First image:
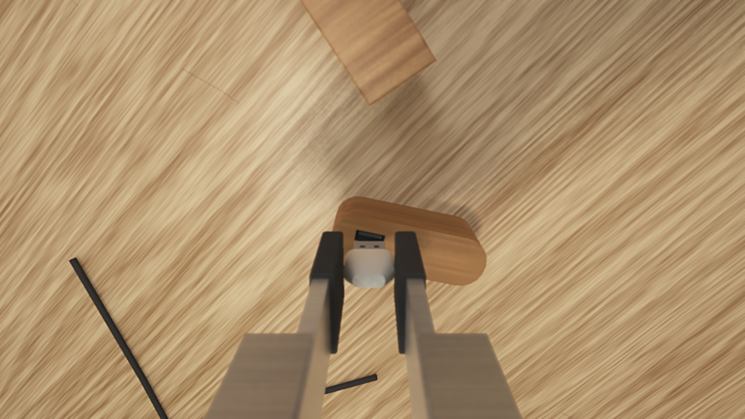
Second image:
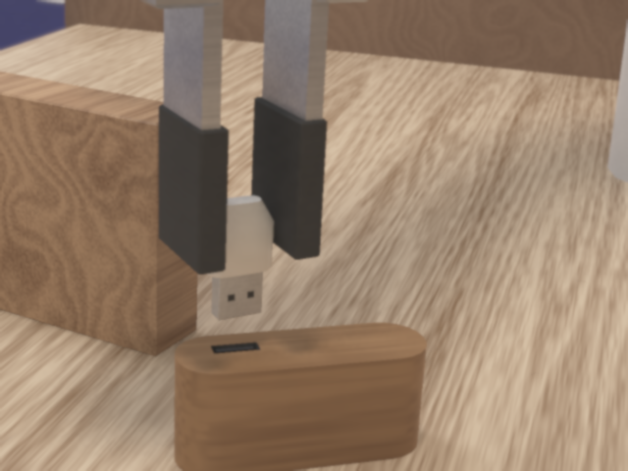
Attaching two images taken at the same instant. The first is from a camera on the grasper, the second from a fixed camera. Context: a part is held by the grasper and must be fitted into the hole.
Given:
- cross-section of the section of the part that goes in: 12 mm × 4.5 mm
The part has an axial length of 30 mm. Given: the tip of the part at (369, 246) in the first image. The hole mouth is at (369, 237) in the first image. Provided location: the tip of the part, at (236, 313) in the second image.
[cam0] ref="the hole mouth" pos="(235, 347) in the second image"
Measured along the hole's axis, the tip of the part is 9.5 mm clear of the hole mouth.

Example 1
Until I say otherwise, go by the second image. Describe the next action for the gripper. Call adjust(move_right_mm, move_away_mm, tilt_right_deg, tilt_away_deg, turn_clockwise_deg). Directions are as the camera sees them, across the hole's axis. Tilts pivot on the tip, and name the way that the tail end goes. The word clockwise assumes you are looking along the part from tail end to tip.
adjust(0.0, -0.1, 0, 0, 12)
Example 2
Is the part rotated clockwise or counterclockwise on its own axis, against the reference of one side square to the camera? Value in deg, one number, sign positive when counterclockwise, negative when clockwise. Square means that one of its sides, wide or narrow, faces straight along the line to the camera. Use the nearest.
26
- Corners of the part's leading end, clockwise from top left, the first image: (354, 241), (385, 241), (384, 251), (354, 251)
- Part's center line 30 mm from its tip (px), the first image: (368, 280)
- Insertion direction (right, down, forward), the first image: [0.00, -0.29, 0.96]
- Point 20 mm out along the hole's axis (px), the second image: (237, 275)
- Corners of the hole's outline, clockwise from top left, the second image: (210, 345), (256, 341), (261, 349), (213, 353)
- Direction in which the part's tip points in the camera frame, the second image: [-0.05, 0.94, 0.35]
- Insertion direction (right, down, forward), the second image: [-0.05, 0.94, 0.35]
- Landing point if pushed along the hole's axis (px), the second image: (235, 347)
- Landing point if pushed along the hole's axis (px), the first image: (369, 237)
